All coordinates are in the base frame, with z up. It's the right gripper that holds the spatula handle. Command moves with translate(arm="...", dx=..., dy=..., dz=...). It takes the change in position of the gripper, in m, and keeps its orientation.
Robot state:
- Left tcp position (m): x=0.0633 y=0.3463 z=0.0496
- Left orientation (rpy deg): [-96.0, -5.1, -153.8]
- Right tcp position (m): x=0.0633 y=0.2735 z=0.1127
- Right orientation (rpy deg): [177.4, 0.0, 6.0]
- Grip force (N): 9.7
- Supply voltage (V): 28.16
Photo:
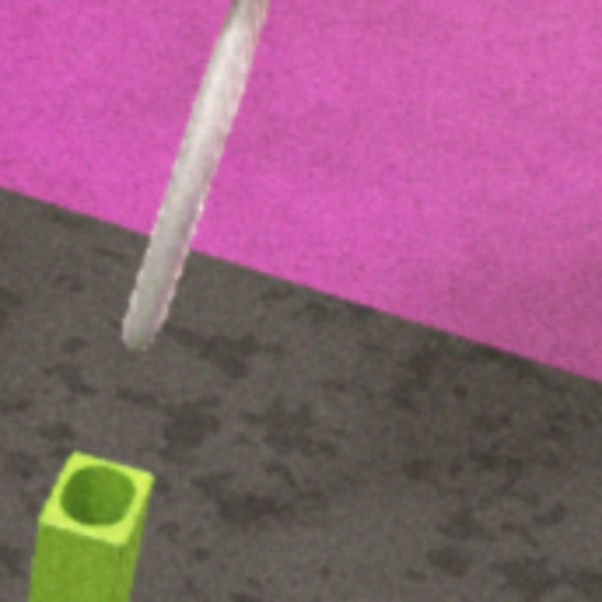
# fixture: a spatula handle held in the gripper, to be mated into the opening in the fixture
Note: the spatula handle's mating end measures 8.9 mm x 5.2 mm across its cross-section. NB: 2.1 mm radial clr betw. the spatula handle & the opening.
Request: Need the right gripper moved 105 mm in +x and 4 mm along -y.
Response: translate(arm="right", dx=0.1050, dy=-0.0040, dz=0.0000)
